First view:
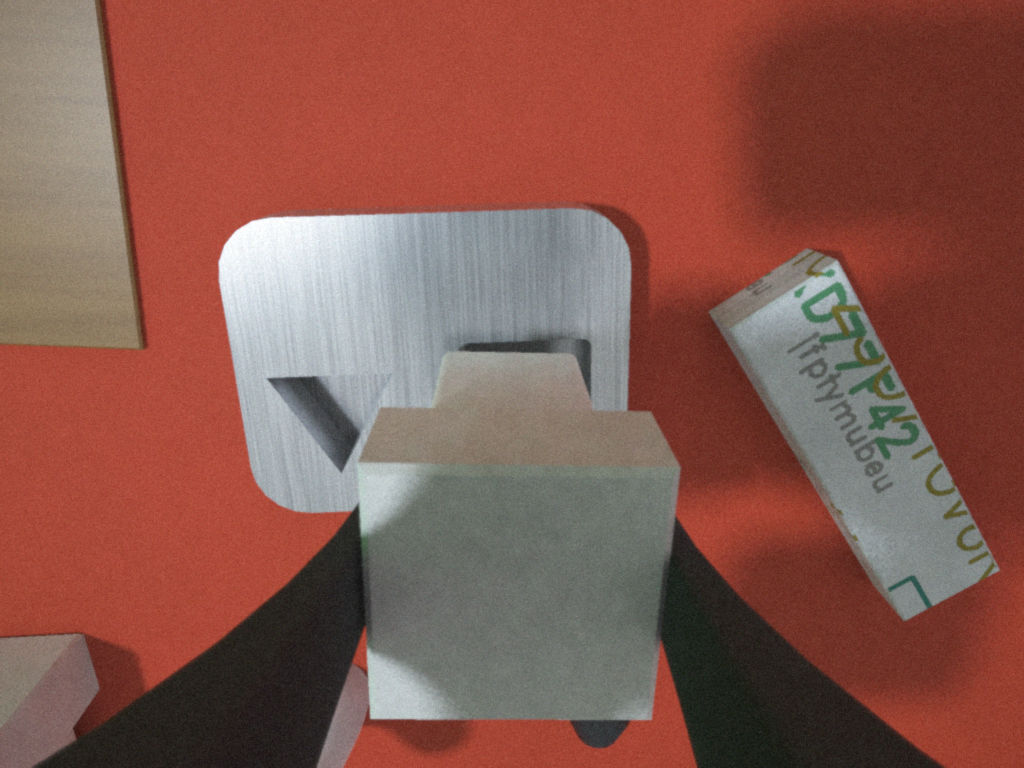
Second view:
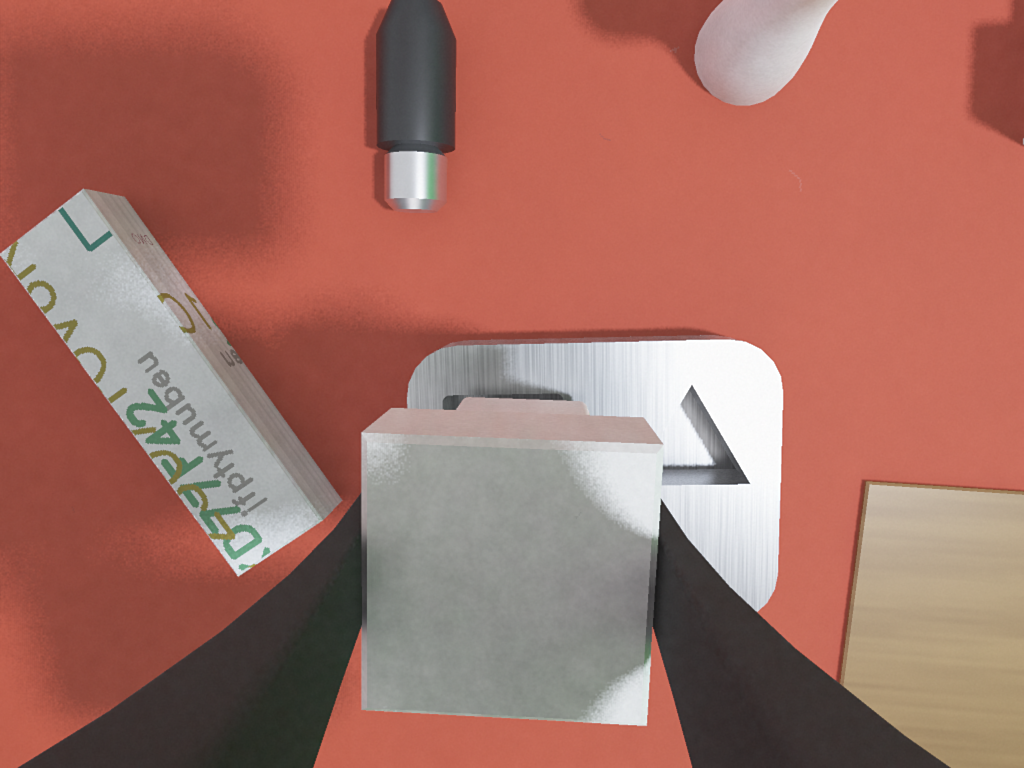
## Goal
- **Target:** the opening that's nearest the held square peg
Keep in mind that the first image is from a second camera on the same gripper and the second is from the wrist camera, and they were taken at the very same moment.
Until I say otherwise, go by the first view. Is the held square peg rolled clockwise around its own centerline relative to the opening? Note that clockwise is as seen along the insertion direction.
Yes
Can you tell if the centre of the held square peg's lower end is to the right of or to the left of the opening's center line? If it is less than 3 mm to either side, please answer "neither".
Left
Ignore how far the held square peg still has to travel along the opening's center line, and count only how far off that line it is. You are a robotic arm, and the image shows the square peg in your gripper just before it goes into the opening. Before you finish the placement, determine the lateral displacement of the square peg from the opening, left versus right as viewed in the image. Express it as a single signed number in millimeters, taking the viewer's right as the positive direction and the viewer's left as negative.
-4 mm
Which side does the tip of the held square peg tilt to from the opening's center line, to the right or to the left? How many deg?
Right, 0.7°
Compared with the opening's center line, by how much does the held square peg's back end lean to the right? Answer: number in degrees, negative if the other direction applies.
-0.7
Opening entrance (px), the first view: (528,401)
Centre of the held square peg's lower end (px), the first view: (508,415)
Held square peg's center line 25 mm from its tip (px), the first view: (510,467)
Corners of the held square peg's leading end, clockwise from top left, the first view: (442,351), (577,353), (570,474), (443,472)
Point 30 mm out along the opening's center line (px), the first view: (536,461)
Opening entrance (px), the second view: (504,453)
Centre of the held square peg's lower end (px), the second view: (522,460)
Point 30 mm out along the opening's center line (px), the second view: (493,492)
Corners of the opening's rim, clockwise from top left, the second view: (442,395), (563,393), (565,511), (446,512)
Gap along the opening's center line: 7 mm
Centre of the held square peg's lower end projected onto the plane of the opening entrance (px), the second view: (523,453)
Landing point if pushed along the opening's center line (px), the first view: (507,403)
